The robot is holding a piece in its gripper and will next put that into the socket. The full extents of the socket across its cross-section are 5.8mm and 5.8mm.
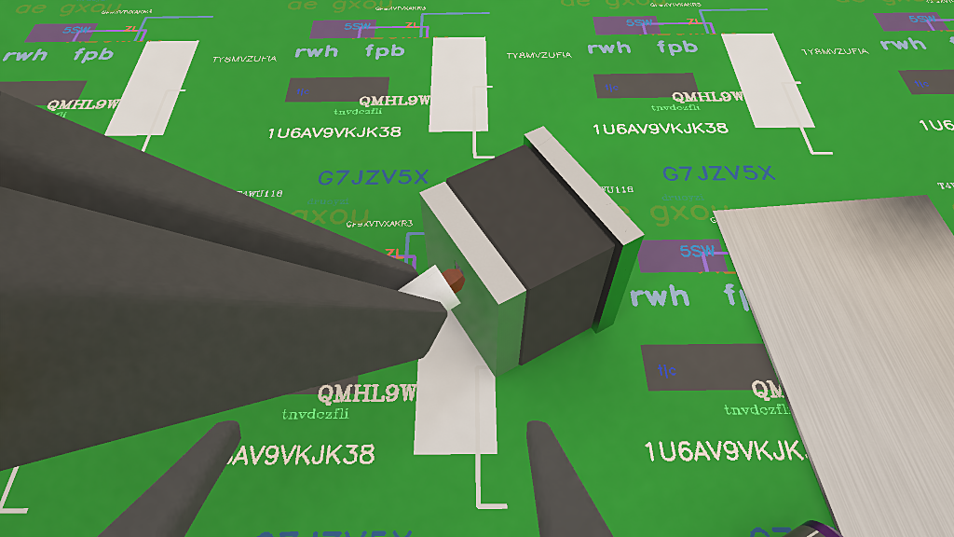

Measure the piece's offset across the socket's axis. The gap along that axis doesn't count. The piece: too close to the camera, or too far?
Too close

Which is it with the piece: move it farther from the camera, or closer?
Move it farther from the camera, 23.6 mm.

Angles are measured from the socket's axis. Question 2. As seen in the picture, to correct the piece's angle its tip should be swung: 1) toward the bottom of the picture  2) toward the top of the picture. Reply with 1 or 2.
1

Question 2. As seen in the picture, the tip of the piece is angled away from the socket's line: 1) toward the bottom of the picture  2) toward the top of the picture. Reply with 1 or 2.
2

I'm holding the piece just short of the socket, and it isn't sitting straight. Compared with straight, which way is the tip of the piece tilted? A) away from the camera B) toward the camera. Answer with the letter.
B
